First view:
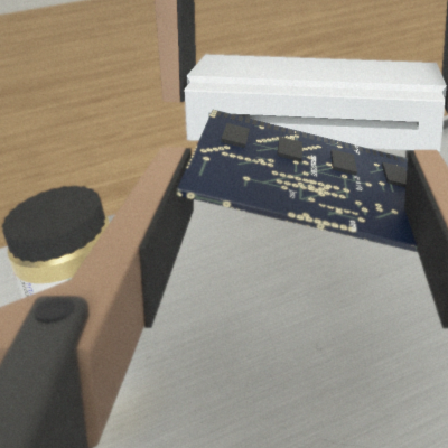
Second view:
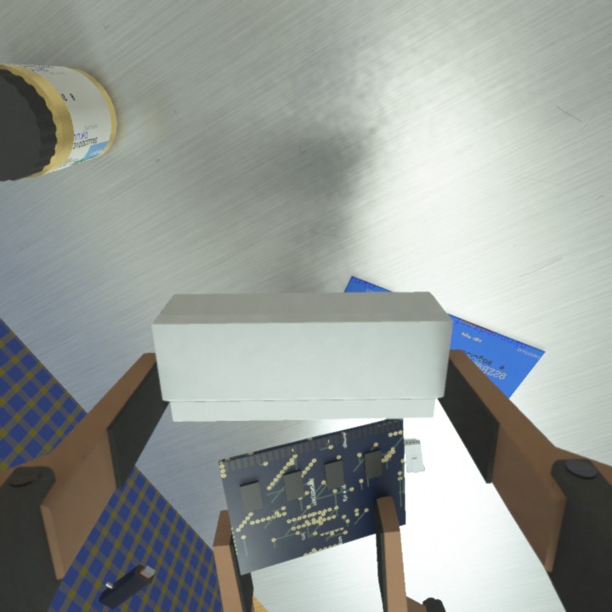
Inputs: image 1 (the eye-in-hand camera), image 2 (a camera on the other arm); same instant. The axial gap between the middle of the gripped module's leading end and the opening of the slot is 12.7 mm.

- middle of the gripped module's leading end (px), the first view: (321, 138)
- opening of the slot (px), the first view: (312, 121)
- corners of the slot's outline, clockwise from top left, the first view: (208, 112), (418, 121), (417, 129), (208, 120)
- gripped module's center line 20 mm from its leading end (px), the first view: (323, 169)
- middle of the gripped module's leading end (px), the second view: (314, 437)
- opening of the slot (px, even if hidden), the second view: (303, 404)
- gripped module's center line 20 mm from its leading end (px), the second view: (319, 487)
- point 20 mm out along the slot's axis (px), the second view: (304, 455)
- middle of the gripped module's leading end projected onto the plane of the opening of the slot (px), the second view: (314, 404)
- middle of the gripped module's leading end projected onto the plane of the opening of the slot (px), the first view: (323, 121)
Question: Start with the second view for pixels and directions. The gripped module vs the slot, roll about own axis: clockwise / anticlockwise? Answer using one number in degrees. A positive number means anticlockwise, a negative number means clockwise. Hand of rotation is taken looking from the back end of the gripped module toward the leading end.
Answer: -14
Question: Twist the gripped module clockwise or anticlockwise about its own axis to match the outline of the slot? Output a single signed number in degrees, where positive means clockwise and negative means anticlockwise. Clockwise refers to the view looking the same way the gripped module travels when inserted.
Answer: -14
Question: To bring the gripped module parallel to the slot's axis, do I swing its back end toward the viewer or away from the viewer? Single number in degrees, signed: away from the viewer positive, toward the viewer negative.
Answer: 2
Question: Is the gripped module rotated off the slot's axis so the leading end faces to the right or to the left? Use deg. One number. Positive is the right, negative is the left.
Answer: -5
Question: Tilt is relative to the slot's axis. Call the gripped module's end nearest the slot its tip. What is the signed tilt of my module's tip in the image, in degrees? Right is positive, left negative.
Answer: -5°
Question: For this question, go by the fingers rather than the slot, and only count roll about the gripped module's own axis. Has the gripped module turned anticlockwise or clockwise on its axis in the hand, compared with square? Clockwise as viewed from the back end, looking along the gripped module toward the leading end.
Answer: clockwise
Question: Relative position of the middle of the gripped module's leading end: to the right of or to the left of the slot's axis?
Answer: right
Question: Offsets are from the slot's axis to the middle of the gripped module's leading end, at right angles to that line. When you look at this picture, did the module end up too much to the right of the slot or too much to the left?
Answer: right
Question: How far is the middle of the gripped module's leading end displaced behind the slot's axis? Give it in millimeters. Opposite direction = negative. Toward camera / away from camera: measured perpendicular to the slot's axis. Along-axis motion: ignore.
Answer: 0
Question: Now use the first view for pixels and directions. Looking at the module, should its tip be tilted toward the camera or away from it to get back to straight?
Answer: toward
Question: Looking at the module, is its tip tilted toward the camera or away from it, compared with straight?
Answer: away
